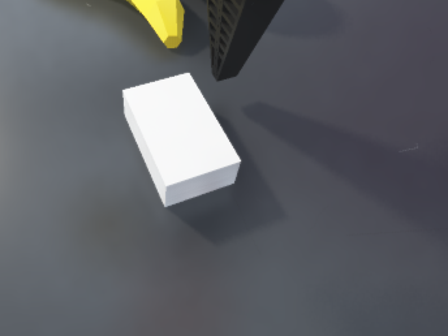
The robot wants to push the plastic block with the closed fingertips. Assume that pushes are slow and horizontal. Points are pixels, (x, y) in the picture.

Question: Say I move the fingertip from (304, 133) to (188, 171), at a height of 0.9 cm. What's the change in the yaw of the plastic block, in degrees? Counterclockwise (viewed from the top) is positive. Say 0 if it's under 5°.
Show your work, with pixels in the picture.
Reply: In the picture, it goes mostly left.
The center of mass is at (177, 136).
The push's line passes below the center of mass.
Pushing left, below the center of mass, turns it clockwise.
Answer: -36
